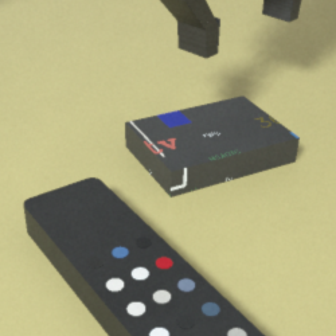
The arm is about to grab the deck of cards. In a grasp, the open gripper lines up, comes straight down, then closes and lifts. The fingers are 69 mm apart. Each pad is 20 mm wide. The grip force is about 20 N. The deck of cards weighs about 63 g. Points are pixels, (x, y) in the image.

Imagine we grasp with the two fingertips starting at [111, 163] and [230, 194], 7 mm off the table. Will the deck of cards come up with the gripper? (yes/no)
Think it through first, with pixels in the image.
Way in: clear.
The fingers overlap it by 9 mm from their tips.
They meet a corner or a slope.
That's too steep for friction to hold.
Answer: no
